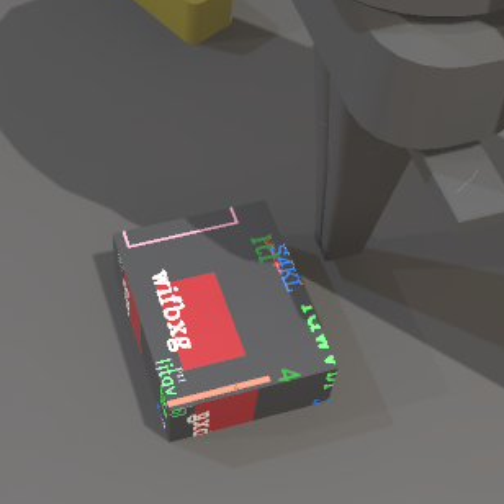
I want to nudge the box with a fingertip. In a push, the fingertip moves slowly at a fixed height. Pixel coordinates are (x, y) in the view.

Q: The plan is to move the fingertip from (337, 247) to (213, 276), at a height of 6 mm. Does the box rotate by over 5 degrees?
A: Yes.
